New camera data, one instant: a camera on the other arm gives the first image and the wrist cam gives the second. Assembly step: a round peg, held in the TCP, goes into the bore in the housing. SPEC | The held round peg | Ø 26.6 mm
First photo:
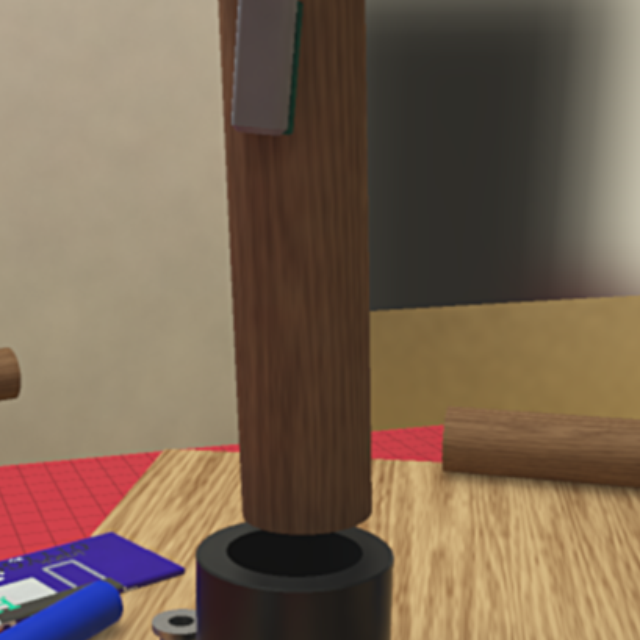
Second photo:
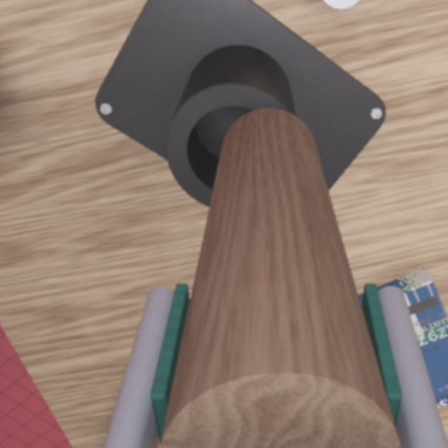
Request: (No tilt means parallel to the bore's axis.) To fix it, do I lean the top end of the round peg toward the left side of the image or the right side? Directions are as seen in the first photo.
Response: Right side
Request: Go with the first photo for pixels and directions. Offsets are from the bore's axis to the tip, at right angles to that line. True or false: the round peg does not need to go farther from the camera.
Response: True
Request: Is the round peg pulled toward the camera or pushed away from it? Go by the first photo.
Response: pushed
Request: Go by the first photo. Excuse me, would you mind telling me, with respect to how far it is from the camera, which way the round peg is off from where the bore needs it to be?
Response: Too far from the camera
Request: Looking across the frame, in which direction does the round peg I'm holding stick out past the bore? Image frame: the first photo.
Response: To the right.
